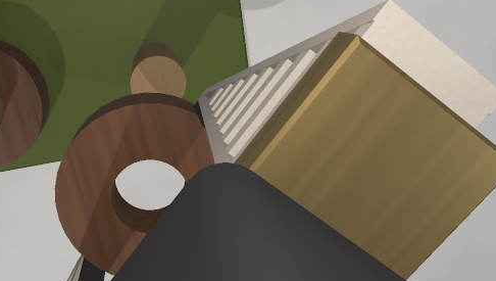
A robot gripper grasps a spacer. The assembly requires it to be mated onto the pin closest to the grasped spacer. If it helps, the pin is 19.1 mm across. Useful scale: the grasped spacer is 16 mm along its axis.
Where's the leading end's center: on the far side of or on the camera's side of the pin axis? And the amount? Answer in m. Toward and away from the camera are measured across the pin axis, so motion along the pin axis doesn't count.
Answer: far side, 0.0185 m
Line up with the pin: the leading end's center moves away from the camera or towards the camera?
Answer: towards
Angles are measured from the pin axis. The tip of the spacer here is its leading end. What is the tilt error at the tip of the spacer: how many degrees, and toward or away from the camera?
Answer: 4° away from the camera
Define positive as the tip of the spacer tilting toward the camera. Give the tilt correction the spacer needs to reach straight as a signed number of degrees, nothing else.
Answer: 4
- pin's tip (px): (158, 84)
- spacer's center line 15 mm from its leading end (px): (150, 196)
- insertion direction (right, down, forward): [-0.01, -0.35, 0.94]
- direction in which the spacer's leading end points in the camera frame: [0.00, -0.28, 0.96]
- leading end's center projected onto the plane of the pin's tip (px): (149, 136)
